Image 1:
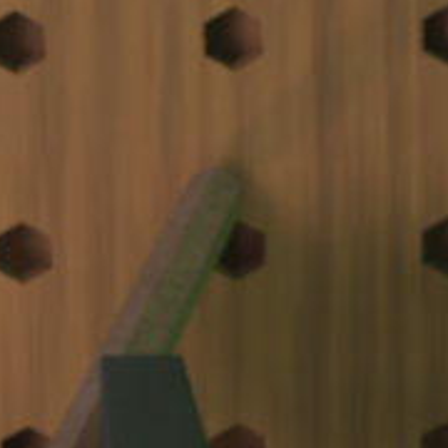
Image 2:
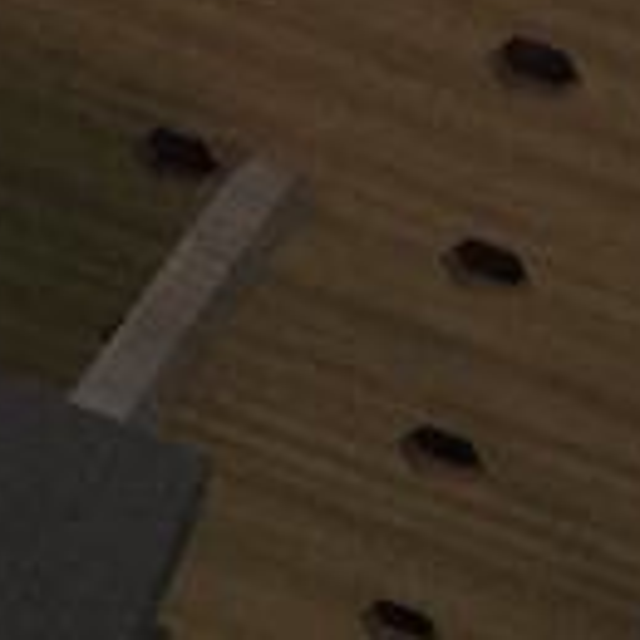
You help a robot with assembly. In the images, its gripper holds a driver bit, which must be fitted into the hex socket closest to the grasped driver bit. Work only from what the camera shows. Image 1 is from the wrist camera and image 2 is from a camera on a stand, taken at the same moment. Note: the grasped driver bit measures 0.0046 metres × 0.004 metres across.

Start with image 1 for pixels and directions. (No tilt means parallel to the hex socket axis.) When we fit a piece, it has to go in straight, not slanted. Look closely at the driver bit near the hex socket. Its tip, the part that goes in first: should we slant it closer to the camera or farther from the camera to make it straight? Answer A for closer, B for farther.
B
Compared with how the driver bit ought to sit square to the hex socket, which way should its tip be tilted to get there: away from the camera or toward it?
Away from the camera
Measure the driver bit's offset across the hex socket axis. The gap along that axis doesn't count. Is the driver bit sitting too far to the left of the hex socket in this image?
Yes
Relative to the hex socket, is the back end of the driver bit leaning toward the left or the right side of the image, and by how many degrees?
Toward the left side, 18 degrees
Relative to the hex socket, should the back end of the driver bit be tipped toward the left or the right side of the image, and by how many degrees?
Toward the right side, 18 degrees
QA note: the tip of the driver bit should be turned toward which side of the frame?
Left
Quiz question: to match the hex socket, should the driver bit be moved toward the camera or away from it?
Away from it
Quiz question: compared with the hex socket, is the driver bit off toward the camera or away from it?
Toward it
